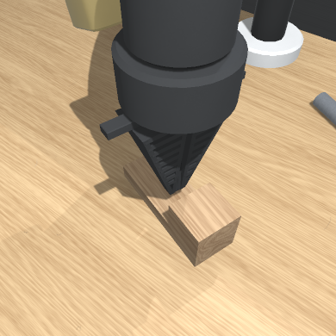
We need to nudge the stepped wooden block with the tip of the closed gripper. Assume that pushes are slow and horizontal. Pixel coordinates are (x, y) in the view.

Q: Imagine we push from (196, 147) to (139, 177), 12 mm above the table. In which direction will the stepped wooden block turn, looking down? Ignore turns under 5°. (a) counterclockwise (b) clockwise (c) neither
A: a
